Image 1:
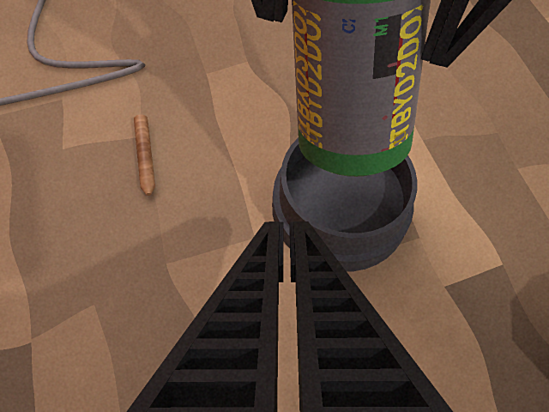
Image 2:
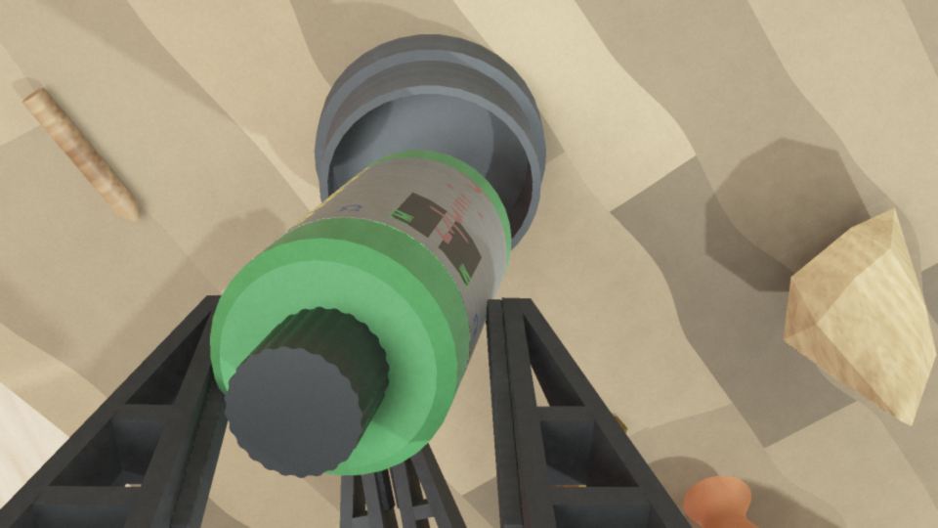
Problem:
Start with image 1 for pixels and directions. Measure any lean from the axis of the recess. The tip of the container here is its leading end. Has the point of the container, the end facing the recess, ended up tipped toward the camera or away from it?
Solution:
Toward the camera
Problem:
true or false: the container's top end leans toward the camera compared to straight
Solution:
false
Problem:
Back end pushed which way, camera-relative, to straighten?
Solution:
Toward the camera.
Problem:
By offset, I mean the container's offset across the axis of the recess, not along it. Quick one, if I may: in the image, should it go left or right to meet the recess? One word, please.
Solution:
right
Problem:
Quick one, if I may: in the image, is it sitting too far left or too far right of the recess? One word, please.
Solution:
left
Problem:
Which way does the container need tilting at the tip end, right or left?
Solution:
Left
